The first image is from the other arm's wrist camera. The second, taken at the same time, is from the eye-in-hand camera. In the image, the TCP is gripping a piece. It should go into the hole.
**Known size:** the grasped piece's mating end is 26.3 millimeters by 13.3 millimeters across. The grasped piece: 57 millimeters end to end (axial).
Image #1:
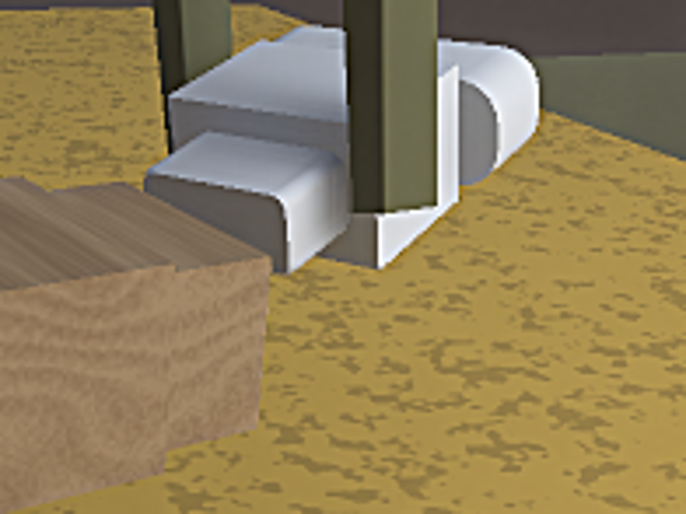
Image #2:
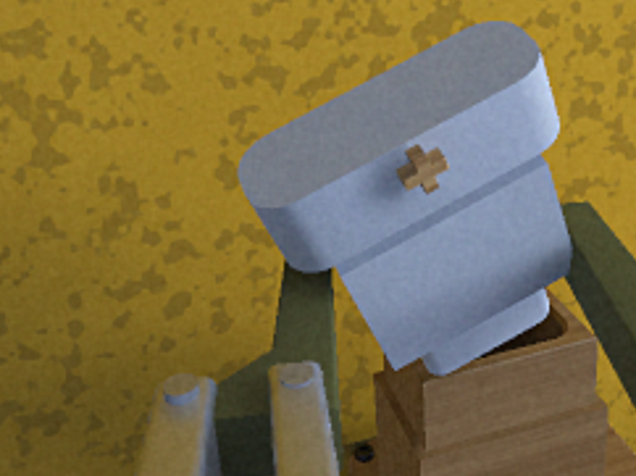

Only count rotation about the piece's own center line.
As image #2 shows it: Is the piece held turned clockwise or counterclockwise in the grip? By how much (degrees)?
16 degrees counterclockwise

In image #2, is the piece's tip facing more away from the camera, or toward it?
away

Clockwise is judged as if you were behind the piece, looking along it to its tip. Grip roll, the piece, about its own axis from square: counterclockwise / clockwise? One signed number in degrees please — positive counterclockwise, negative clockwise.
+16

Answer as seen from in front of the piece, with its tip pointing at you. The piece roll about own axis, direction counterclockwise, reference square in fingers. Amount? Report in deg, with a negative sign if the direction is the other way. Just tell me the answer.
-16
